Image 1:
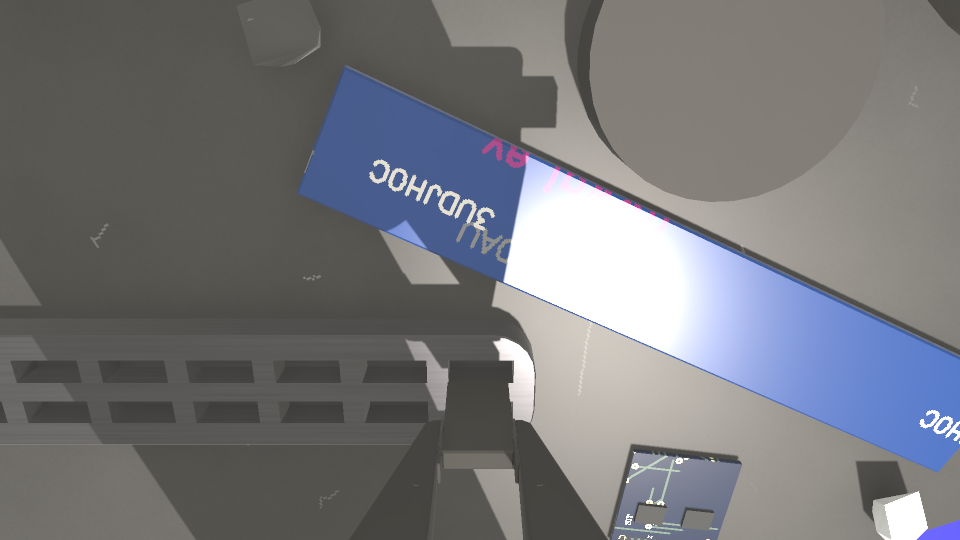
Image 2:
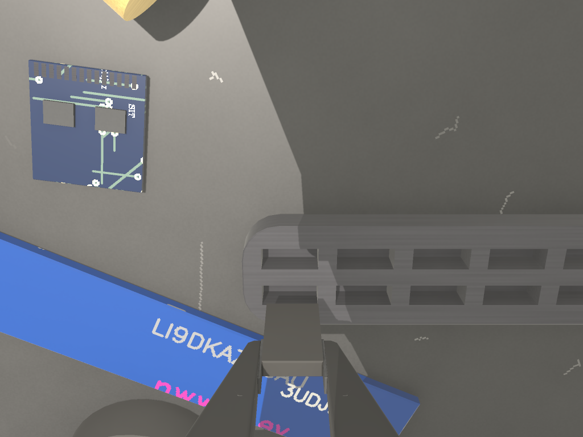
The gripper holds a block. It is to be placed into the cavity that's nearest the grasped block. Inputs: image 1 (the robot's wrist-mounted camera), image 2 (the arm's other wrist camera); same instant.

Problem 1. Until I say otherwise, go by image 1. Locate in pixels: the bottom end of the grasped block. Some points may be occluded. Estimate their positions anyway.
(477, 389)

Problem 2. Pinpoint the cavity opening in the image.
(480, 371)

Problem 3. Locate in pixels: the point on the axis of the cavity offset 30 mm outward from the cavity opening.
(481, 443)

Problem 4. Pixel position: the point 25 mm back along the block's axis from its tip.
(477, 453)

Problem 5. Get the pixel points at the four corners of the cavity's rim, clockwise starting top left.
(447, 360), (514, 360), (513, 383), (448, 383)

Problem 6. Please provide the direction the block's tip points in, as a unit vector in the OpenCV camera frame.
[0.00, -0.35, 0.94]

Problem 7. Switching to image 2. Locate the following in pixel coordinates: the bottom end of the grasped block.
(292, 309)

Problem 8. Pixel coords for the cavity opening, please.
(289, 295)

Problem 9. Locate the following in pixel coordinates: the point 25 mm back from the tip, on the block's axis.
(292, 363)

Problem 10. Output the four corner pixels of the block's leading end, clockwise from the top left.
(266, 302), (318, 302), (318, 316), (266, 316)

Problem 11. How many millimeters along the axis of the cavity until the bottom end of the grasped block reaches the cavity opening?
8.3 mm

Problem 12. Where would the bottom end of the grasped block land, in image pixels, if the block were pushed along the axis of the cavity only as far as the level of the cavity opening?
(292, 295)

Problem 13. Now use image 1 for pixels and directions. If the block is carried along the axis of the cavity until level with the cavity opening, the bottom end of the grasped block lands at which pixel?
(477, 372)
